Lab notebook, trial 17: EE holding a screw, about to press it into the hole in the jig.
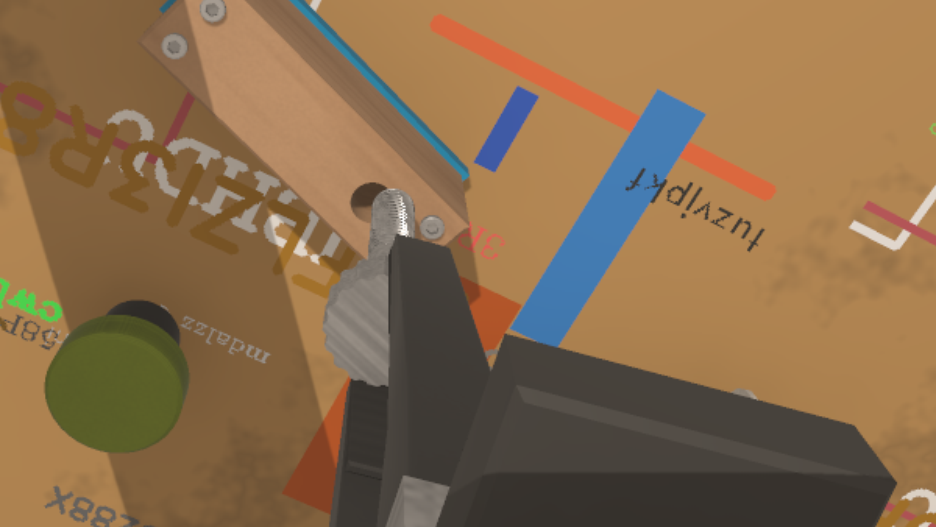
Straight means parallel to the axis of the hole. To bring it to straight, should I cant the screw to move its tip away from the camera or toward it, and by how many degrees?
Tip away from the camera, 3°
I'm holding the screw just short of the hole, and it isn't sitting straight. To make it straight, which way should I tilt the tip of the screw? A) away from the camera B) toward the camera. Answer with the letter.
A
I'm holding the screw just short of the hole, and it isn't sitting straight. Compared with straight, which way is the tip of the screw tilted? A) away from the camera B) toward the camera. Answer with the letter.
B
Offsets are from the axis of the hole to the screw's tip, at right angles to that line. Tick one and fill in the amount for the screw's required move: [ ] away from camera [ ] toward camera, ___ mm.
Away from camera, 3 mm
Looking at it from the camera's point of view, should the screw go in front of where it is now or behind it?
behind
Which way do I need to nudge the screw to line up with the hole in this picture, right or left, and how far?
Left, 4 mm
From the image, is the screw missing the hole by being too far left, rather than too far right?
No
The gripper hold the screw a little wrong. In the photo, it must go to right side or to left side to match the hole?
Left side
